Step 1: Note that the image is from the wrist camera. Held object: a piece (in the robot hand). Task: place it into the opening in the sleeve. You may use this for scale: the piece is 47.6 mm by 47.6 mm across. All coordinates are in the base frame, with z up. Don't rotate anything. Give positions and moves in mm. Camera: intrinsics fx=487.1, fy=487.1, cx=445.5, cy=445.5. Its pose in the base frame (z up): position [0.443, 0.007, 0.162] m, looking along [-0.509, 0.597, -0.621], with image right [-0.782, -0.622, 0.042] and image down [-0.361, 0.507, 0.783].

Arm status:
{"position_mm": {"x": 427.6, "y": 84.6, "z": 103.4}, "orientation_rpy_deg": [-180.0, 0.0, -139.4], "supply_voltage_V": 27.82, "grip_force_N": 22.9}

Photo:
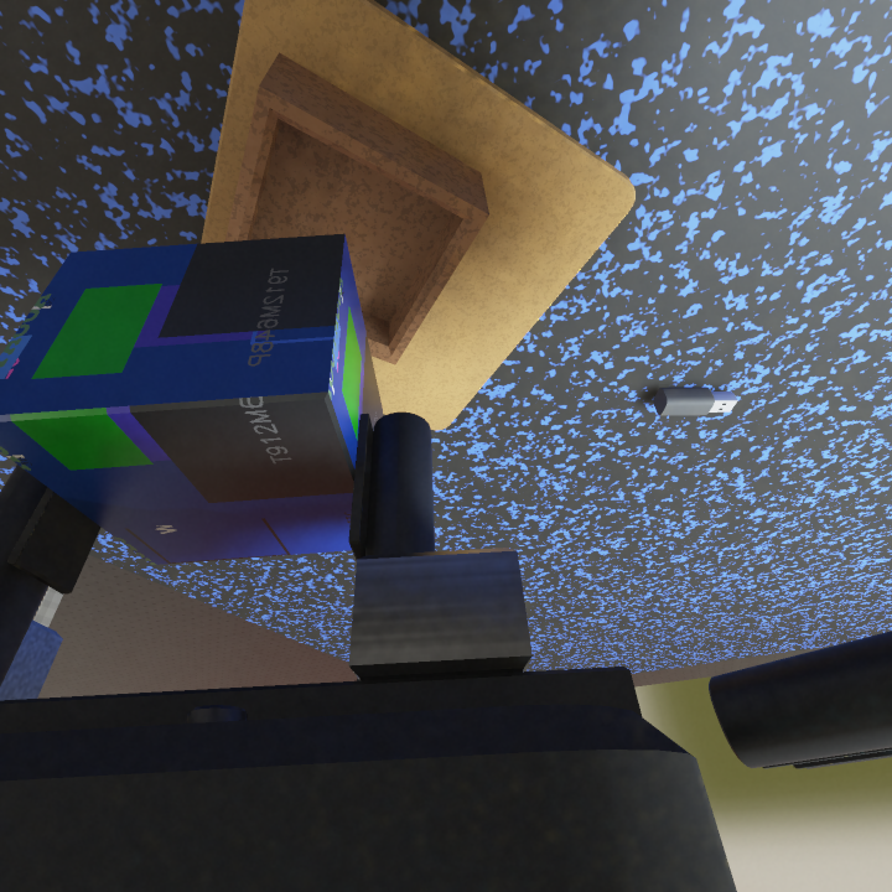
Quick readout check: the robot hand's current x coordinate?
427.6
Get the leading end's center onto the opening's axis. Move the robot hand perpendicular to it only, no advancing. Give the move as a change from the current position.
{"x": -14.9, "y": -2.5, "z": 0.0}
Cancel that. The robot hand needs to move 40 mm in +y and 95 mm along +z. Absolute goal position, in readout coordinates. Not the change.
{"x": 427.6, "y": 124.6, "z": 198.4}
